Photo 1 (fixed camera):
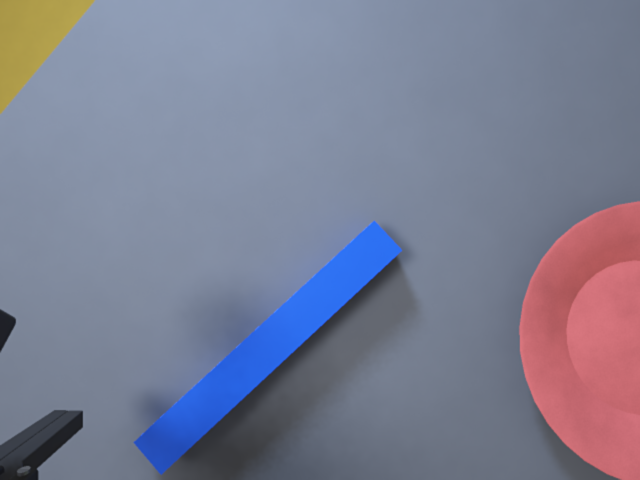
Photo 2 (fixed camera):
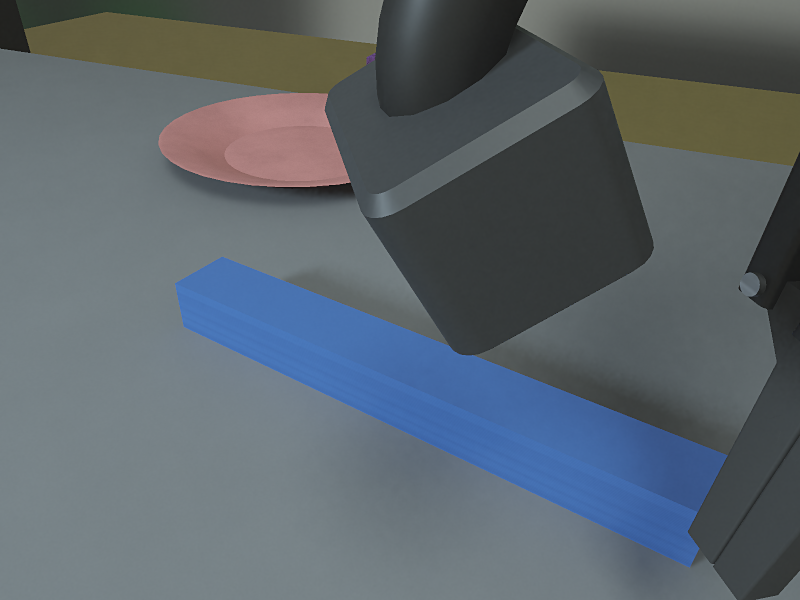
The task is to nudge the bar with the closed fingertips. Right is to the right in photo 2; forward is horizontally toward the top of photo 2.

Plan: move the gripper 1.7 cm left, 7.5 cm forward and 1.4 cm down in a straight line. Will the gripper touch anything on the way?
No
